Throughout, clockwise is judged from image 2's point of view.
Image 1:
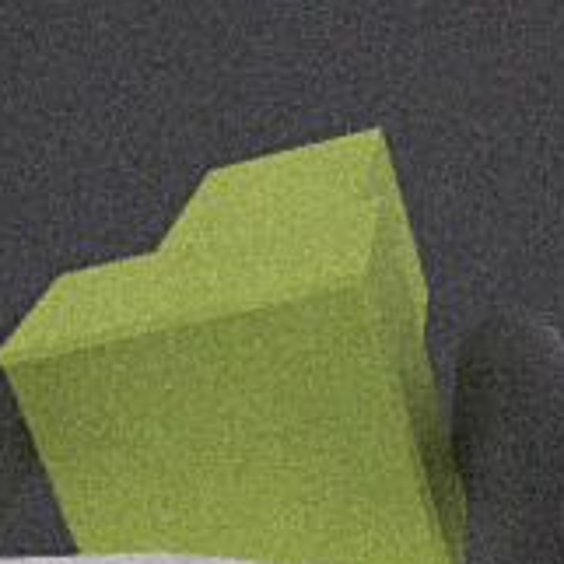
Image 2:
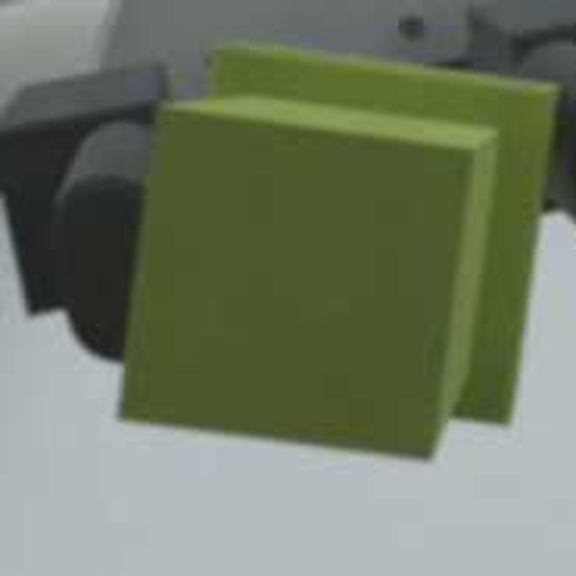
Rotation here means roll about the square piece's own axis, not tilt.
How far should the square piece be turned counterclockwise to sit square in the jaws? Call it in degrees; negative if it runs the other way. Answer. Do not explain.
18
